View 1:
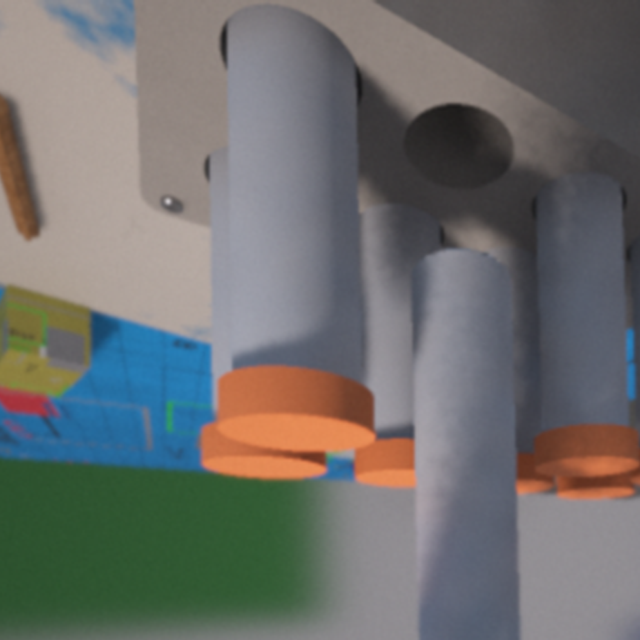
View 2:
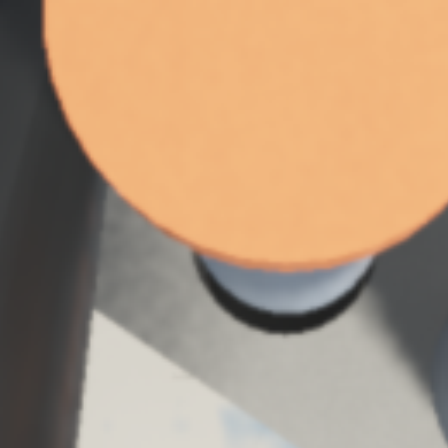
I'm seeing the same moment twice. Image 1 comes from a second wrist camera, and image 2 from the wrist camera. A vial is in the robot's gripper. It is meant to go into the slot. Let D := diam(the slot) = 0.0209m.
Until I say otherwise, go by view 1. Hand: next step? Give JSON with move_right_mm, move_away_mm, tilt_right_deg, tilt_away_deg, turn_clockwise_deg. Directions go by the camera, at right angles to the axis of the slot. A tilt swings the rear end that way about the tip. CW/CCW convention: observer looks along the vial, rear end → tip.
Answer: {"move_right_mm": 0.3, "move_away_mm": -0.2, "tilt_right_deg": 0, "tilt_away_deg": 0, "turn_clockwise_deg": 0}
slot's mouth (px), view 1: (459, 150)
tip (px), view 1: (461, 274)
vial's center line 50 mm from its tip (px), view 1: (467, 538)
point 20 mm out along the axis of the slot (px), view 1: (462, 254)
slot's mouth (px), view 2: (285, 226)
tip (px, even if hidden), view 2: (287, 203)
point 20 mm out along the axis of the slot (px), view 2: (284, 209)
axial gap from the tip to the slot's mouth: 23.8 mm
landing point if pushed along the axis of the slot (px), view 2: (287, 224)
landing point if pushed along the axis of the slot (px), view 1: (458, 151)
